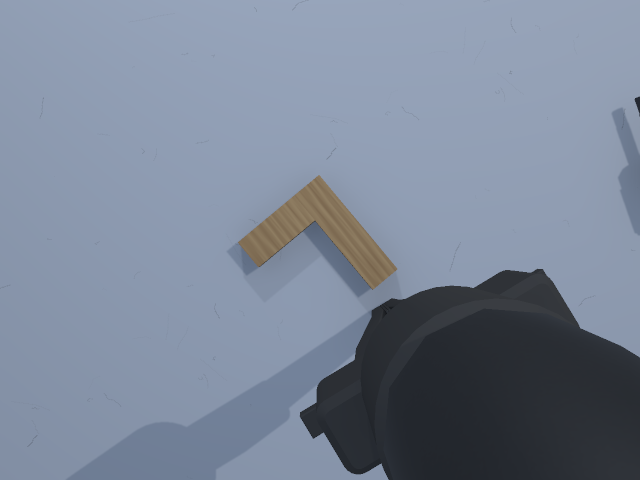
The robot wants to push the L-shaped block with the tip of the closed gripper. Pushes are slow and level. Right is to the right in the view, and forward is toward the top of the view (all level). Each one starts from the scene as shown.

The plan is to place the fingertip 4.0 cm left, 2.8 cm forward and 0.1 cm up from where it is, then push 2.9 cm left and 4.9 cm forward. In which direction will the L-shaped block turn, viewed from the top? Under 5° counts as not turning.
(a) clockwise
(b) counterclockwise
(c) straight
a

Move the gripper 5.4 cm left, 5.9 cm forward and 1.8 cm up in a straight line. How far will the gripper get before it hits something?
About 1.2 cm

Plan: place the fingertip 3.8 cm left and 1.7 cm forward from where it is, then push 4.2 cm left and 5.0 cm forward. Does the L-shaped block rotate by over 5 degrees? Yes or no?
Yes

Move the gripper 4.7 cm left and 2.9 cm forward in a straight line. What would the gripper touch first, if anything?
The L-shaped block

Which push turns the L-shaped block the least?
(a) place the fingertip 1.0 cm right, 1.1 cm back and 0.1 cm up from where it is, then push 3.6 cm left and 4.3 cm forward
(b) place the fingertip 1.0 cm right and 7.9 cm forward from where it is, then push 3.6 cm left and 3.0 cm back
(a)

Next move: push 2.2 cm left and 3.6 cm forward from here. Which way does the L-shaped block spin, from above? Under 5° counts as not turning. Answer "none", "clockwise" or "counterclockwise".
counterclockwise

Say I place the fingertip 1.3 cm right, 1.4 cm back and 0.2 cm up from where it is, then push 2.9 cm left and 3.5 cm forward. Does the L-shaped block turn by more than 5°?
No.

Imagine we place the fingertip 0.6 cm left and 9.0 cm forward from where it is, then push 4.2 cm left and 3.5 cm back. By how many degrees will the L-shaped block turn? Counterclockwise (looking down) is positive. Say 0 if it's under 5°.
21

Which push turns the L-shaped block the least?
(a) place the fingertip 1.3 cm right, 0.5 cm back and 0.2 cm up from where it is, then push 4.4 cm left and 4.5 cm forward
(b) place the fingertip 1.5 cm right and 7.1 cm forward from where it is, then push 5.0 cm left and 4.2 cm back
(a)
